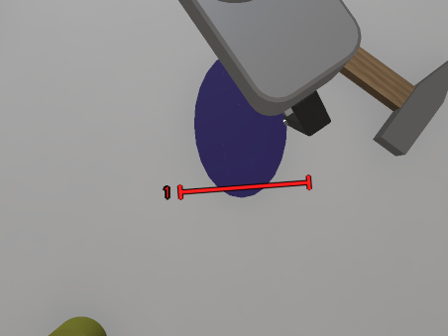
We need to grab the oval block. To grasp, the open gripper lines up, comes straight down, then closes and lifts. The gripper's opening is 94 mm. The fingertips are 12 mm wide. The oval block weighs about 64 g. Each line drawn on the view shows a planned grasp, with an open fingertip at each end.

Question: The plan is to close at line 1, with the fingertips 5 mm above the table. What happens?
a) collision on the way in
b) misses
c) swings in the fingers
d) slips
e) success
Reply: d
